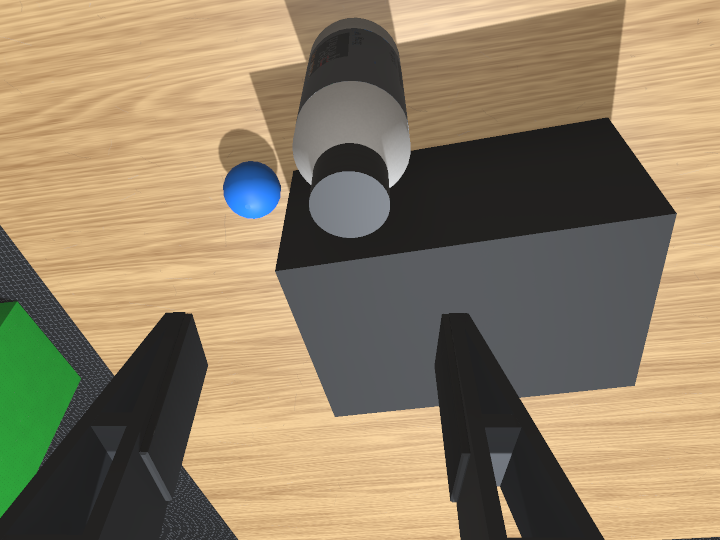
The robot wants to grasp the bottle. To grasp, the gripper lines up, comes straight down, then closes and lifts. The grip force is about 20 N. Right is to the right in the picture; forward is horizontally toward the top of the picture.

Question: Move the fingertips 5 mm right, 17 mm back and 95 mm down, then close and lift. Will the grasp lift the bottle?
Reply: Yes.
